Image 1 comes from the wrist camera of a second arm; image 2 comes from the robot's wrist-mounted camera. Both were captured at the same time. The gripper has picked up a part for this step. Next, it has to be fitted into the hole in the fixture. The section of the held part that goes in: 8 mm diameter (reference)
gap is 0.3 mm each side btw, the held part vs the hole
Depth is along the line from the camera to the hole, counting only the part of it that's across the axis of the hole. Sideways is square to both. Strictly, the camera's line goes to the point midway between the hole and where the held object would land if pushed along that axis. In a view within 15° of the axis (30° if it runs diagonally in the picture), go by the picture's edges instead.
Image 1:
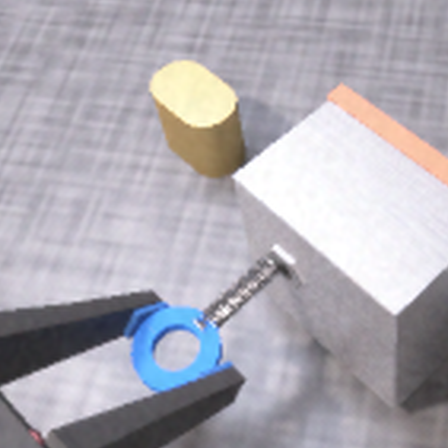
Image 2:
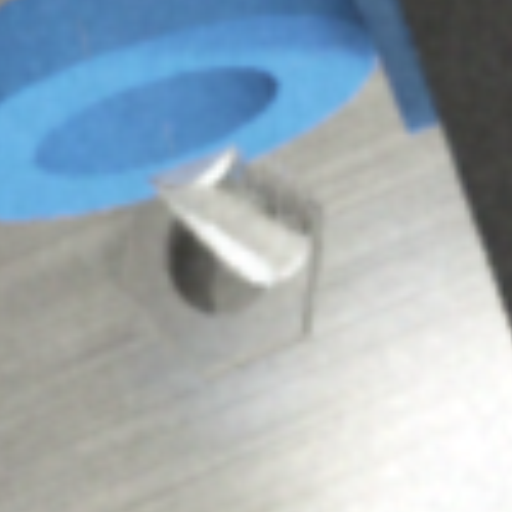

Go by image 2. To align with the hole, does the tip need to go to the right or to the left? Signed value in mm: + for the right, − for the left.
-4

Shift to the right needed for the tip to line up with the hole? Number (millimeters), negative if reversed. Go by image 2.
-4

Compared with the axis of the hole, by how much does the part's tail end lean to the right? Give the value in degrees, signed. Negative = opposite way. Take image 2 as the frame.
-1

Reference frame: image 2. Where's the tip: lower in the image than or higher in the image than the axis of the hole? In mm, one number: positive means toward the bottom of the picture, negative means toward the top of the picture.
-1

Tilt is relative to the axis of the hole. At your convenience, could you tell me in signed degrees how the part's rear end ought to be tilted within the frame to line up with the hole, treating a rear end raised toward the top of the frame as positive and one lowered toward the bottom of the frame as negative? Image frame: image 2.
-2°

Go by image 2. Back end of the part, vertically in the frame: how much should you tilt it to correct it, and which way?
2°, down
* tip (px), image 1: (270, 265)
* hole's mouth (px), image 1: (282, 269)
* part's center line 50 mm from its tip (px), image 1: (148, 376)
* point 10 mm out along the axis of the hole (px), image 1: (259, 289)
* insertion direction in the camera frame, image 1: [0.72, -0.58, 0.39]
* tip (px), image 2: (262, 225)
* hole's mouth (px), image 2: (220, 251)
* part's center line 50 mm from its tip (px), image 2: (100, 22)
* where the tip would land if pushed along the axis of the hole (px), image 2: (265, 229)
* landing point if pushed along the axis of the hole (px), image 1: (274, 261)

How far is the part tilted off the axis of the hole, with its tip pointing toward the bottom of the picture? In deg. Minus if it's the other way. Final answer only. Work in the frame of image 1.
-1
